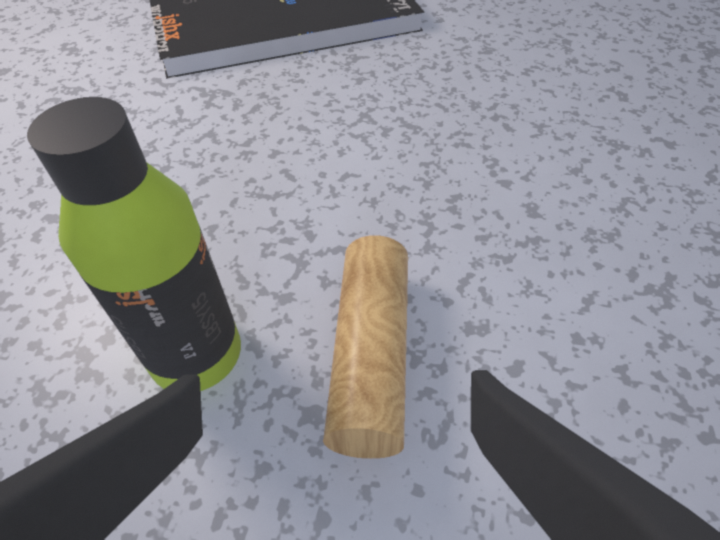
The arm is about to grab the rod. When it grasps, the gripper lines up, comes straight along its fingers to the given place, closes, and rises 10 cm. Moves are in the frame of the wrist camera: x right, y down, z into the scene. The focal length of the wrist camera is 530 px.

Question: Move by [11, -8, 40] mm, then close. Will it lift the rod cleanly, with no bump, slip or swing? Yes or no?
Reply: No

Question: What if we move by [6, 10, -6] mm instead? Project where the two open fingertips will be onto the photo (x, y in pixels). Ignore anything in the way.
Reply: [216, 445] and [495, 441]

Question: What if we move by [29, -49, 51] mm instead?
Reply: [306, 258] and [514, 255]
